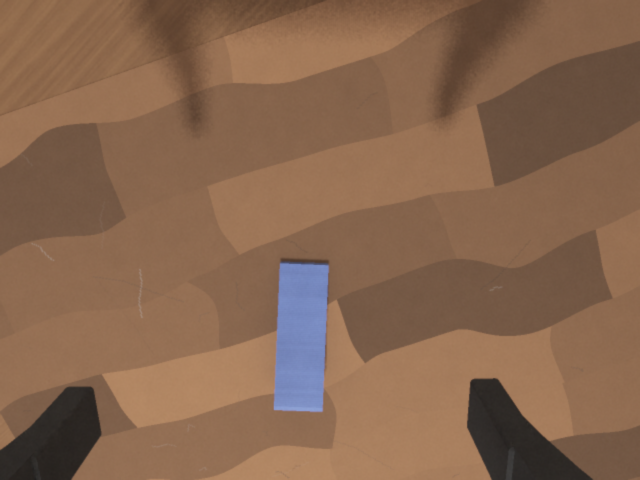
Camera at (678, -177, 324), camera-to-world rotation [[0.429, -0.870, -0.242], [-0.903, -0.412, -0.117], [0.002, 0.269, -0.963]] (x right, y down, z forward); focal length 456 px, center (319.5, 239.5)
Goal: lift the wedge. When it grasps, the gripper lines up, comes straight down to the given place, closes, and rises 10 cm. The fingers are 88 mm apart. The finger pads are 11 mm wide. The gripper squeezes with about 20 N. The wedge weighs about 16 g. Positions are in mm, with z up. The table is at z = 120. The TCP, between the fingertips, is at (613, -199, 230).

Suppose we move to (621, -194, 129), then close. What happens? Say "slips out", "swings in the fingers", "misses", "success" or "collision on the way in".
misses
